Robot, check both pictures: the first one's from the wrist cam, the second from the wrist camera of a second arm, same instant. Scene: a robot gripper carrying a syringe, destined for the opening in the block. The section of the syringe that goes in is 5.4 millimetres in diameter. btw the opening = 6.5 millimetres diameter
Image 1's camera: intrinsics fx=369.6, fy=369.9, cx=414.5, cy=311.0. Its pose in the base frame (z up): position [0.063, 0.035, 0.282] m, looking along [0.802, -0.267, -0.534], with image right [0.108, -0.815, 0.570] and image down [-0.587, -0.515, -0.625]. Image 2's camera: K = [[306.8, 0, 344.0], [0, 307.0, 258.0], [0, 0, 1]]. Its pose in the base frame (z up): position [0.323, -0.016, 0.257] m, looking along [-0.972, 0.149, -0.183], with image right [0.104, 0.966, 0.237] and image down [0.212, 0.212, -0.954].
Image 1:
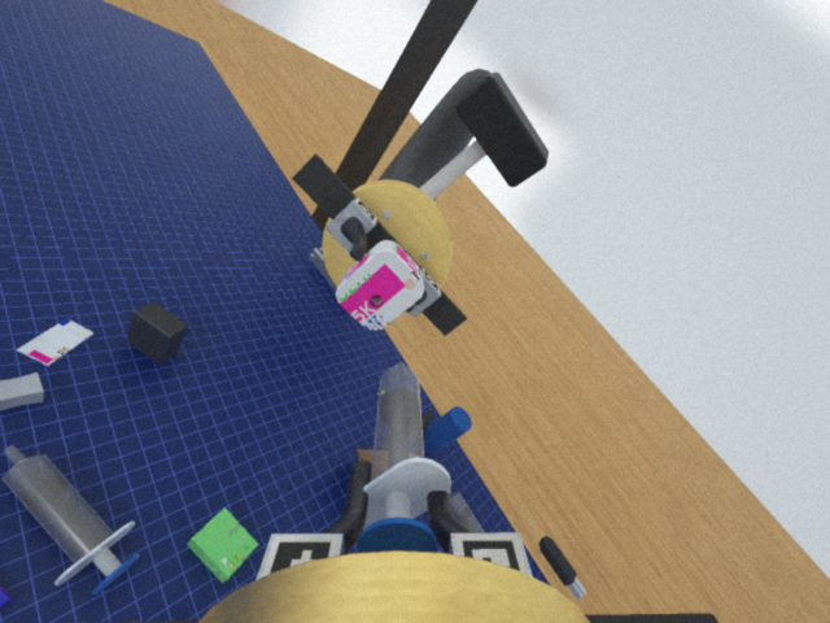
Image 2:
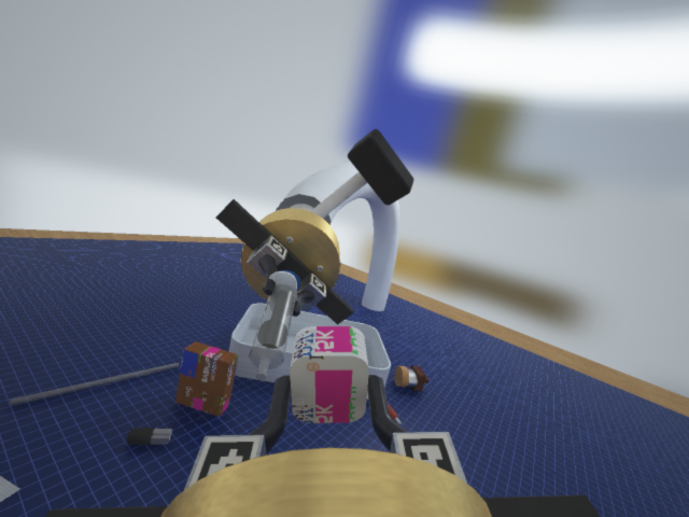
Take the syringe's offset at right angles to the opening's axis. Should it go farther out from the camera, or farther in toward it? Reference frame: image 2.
Farther in toward the camera, 17.4 mm.

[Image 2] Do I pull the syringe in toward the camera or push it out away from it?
Pull it in toward the camera, 17.4 mm.
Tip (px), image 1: (400, 365)
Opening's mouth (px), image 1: (376, 301)
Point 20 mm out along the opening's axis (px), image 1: (373, 320)
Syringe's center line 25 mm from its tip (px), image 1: (399, 398)
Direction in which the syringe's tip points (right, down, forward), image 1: [-0.03, -0.42, 0.91]
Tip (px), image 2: (261, 377)
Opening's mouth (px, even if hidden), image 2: (325, 365)
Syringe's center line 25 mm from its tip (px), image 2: (270, 341)
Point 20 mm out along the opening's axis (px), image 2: (325, 335)
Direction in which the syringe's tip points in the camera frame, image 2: [0.04, 0.43, -0.90]
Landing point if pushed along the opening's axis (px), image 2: (258, 387)
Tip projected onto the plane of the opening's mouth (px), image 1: (400, 359)

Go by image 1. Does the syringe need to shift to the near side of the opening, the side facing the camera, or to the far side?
near

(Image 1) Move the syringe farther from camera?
No
